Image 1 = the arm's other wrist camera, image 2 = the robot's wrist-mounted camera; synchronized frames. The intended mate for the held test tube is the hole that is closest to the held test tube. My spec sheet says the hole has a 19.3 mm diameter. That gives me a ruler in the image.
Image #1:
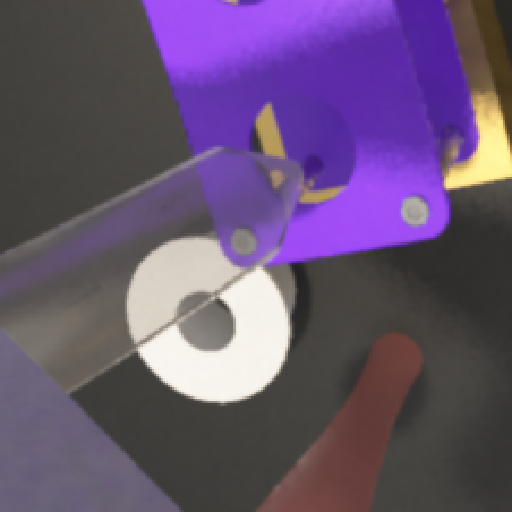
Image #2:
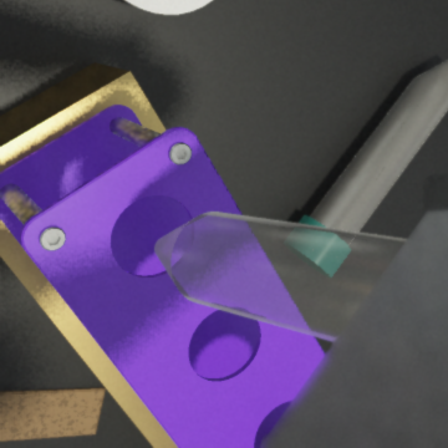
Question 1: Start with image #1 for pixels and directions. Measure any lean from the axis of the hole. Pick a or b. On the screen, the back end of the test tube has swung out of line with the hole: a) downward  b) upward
a
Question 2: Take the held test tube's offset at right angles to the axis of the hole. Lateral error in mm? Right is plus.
1.3 mm
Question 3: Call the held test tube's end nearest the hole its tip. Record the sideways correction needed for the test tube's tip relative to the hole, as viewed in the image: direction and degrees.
Left, 13.4°
